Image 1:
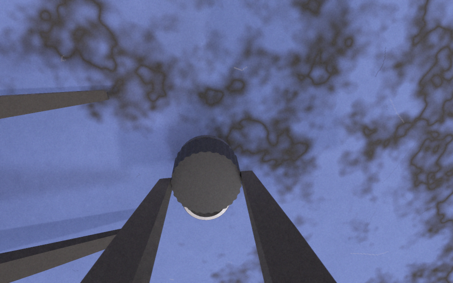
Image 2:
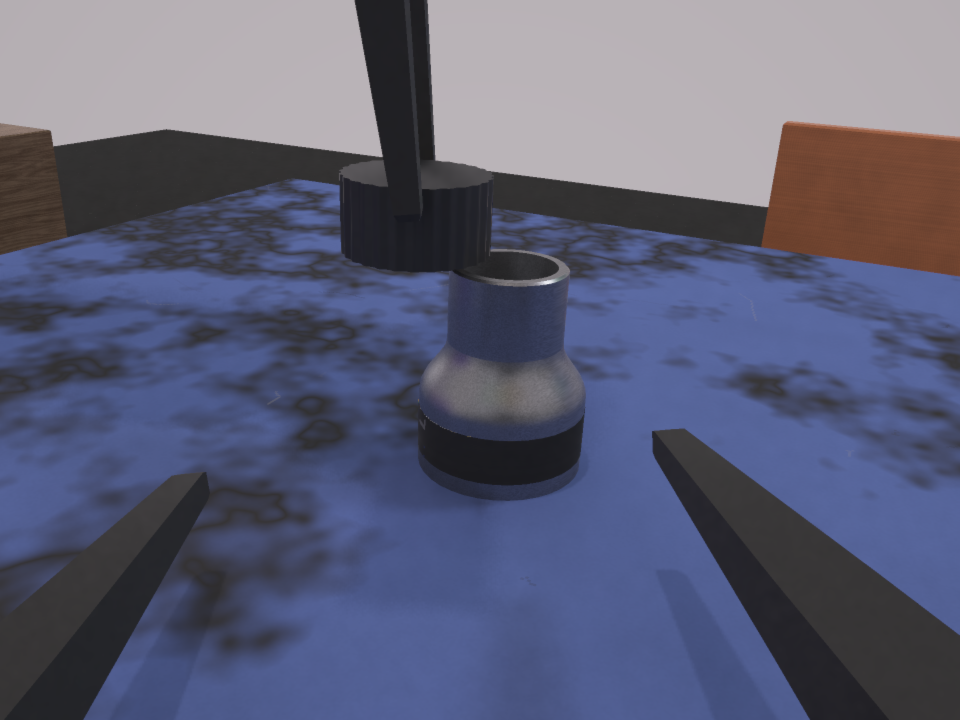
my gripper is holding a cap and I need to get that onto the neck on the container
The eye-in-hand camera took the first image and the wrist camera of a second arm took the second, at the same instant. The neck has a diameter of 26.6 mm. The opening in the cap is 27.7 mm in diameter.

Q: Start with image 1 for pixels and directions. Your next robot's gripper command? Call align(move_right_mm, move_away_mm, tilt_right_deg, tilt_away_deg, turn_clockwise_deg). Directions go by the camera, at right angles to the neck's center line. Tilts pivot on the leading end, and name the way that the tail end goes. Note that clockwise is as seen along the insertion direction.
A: align(-0.1, 20.8, 0, 0, 0)
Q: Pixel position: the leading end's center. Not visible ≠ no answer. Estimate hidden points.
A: [206, 167]
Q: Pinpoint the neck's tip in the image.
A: [206, 200]
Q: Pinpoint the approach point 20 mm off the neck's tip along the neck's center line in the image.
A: [206, 222]
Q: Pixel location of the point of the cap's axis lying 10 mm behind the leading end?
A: [206, 176]
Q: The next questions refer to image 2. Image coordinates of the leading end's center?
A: [416, 250]
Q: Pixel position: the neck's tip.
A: [509, 265]
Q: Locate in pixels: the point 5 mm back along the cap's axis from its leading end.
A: [416, 228]
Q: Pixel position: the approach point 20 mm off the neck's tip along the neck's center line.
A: [514, 173]
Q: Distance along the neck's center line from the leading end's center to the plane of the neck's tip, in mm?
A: 1.7 mm
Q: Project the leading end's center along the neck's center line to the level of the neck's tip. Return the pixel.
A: [416, 258]
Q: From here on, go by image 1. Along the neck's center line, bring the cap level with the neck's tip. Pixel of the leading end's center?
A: [206, 165]
